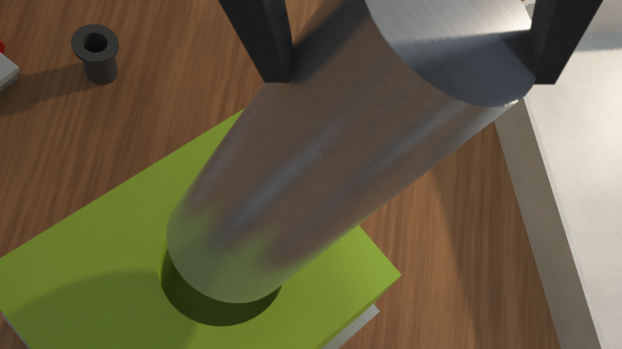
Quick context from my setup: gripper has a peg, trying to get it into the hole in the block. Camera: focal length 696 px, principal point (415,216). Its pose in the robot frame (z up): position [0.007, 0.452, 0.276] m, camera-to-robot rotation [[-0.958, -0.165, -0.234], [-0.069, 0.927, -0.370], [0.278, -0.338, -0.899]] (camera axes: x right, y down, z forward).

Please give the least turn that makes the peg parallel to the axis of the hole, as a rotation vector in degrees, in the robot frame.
[-7, 16, 0]

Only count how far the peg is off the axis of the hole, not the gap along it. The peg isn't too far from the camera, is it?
Yes, it is.

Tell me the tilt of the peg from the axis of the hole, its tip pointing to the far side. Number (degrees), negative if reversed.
-6

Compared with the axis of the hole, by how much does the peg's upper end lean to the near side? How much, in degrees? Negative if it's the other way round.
-6

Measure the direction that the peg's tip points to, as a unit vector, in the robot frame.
[0.28, 0.12, -0.95]

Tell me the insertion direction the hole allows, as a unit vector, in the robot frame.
[0.00, 0.00, -1.00]

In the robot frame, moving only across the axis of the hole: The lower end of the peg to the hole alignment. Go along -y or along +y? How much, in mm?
1.8 mm +y

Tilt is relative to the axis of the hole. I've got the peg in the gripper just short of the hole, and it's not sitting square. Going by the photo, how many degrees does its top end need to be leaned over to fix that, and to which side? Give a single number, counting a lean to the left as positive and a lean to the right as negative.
17°

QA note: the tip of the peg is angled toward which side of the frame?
Left

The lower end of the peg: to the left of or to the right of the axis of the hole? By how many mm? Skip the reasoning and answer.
1.5 mm right

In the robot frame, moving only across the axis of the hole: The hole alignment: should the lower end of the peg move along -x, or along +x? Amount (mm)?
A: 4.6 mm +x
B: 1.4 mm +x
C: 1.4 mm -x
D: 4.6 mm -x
B
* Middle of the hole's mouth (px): (223,265)
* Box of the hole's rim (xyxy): [158, 208, 285, 326]
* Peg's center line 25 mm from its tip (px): (273,198)
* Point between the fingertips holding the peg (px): (409,66)
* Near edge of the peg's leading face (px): (227,302)
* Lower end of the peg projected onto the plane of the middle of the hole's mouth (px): (230,260)
